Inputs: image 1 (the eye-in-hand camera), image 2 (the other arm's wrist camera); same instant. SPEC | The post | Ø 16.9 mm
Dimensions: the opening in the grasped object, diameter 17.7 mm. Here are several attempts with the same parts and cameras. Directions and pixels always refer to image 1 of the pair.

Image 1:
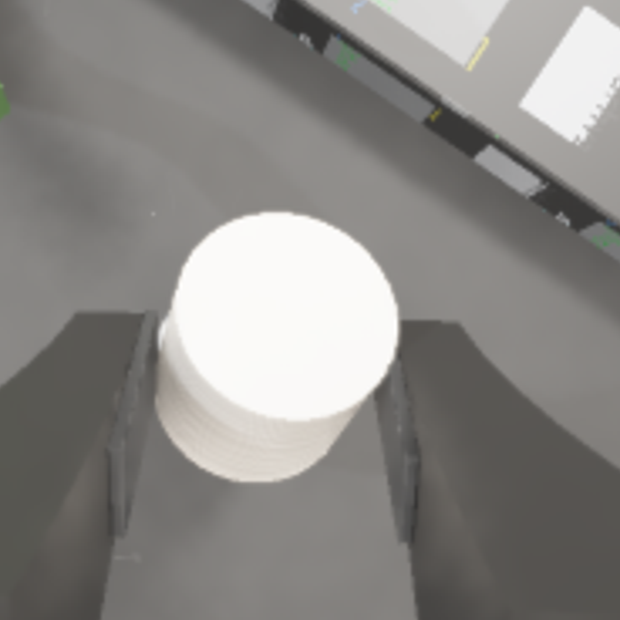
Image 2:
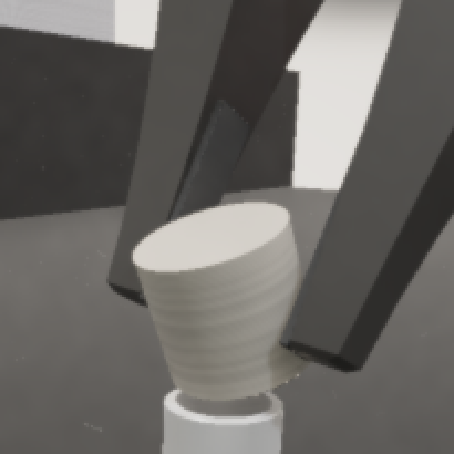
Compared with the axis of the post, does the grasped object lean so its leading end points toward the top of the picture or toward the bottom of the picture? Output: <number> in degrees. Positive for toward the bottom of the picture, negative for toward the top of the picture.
20

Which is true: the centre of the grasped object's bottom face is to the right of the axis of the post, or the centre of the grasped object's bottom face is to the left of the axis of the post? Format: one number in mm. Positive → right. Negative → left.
0.2

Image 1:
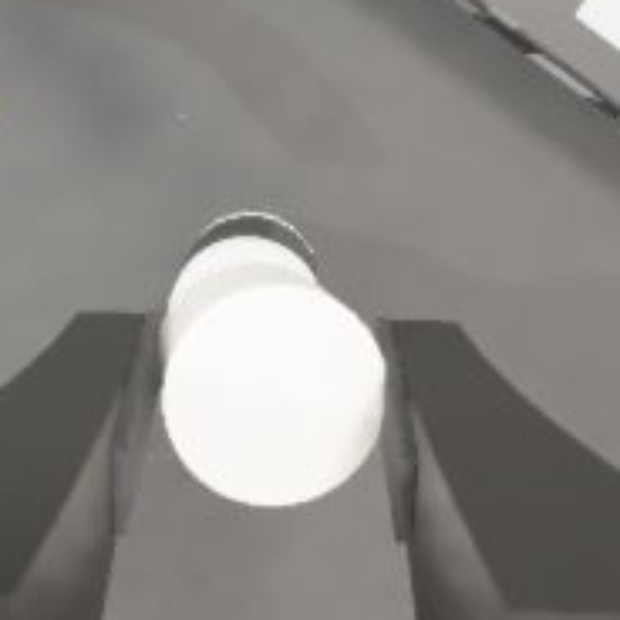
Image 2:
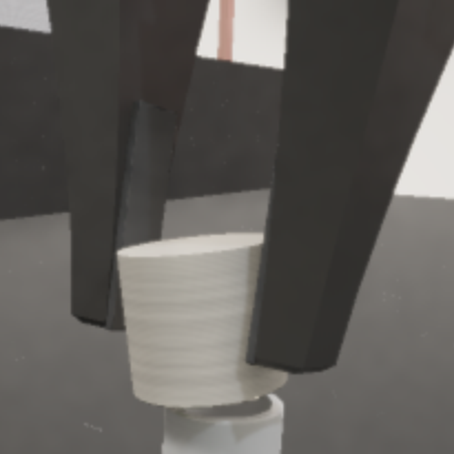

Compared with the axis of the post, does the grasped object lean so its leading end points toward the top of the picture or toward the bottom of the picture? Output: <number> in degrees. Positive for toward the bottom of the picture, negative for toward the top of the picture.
3

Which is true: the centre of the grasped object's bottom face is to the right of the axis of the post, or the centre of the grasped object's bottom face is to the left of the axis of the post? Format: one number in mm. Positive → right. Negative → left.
1.4
